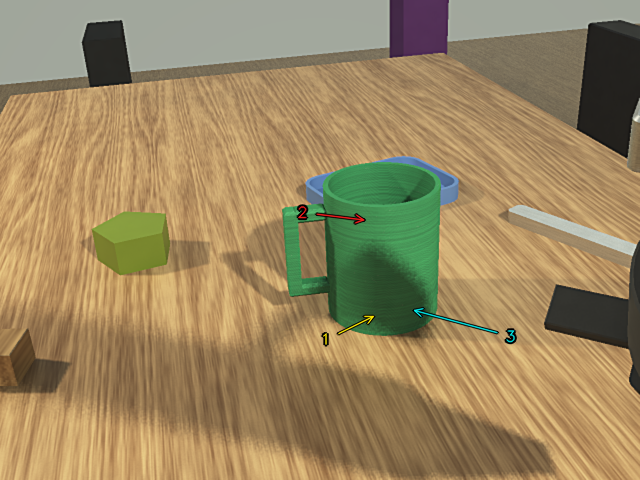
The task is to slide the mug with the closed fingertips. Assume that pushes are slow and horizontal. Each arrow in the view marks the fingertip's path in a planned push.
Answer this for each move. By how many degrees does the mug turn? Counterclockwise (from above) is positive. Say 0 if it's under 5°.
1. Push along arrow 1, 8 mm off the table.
11
